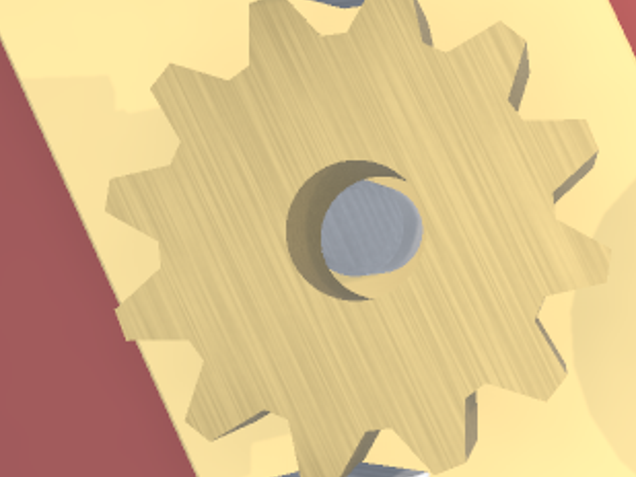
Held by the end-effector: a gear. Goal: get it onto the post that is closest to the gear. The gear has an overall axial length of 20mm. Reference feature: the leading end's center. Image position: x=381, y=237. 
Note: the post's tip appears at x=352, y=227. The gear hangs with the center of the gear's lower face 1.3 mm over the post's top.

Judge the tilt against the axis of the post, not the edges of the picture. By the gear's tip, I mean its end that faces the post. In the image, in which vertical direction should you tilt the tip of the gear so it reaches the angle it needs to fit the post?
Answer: Up
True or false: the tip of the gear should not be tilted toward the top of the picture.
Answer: False
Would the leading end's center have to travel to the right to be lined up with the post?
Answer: no
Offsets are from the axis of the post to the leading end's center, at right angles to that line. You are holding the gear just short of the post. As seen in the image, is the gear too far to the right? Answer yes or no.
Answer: Yes
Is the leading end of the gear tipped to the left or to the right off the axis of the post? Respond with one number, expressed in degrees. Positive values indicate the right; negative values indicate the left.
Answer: -0.9
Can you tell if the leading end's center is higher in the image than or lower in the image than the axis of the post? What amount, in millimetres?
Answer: 1.5 mm lower
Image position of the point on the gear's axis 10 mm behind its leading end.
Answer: x=369, y=234
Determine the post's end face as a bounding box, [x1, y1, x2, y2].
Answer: [314, 189, 390, 265]
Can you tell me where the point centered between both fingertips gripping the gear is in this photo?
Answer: x=386, y=234
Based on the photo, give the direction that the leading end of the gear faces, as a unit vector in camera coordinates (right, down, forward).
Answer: [0.03, 0.05, 1.00]
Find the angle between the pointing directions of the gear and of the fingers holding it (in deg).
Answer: 31.0
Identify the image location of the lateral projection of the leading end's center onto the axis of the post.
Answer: x=350, y=227
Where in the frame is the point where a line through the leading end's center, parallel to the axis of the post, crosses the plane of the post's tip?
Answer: x=383, y=237
